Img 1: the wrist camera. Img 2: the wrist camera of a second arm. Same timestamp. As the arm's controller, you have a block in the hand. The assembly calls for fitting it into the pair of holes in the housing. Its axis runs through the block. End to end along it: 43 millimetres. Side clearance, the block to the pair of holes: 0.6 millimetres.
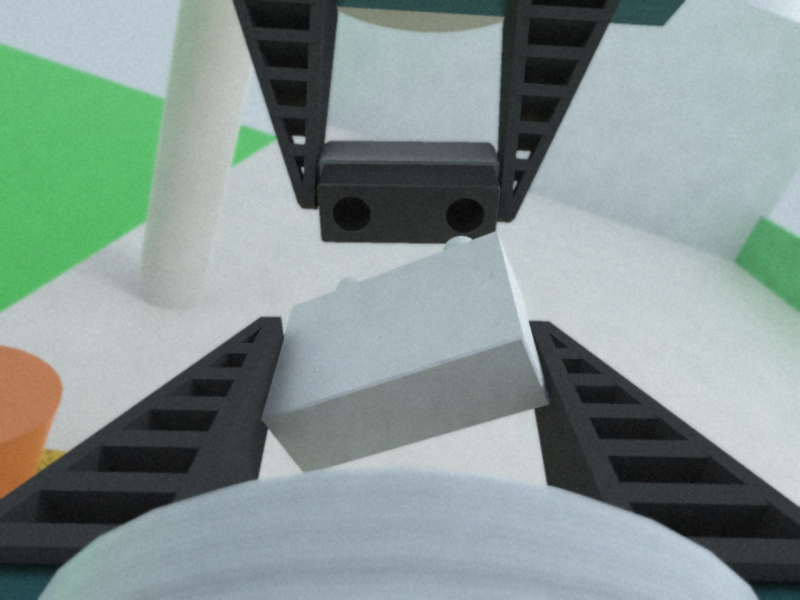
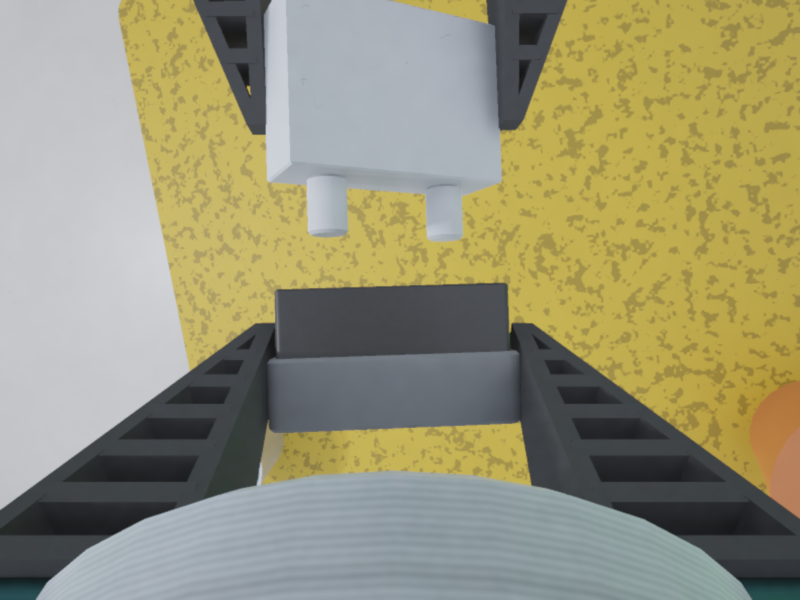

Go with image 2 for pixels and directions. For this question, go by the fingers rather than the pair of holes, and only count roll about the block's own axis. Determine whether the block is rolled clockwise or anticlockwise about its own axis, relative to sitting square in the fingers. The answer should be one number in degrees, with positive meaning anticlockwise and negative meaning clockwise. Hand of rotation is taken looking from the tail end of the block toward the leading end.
24
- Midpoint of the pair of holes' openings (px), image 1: (408, 215)
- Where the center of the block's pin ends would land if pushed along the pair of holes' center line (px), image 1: (405, 246)
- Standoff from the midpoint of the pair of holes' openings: 10.4 mm
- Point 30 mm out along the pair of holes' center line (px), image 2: (385, 124)
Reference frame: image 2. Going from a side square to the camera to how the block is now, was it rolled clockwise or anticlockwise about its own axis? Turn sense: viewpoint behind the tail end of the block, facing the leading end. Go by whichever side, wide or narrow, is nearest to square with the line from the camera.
Anticlockwise
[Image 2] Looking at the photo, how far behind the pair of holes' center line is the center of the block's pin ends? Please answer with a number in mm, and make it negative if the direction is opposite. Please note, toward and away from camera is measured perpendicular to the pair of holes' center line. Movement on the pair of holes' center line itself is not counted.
8.0
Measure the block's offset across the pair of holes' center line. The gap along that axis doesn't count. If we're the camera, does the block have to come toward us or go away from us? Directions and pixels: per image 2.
toward us
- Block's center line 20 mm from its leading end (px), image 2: (386, 136)
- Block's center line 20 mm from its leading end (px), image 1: (404, 325)
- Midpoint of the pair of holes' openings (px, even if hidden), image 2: (390, 288)
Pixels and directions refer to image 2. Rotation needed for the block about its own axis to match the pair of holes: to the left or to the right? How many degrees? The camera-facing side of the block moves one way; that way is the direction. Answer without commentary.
24° left
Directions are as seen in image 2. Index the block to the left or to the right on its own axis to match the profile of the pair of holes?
Left
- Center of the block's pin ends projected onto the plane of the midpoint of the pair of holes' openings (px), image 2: (391, 290)
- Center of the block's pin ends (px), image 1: (405, 270)
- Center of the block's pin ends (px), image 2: (389, 237)
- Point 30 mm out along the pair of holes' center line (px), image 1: (407, 289)
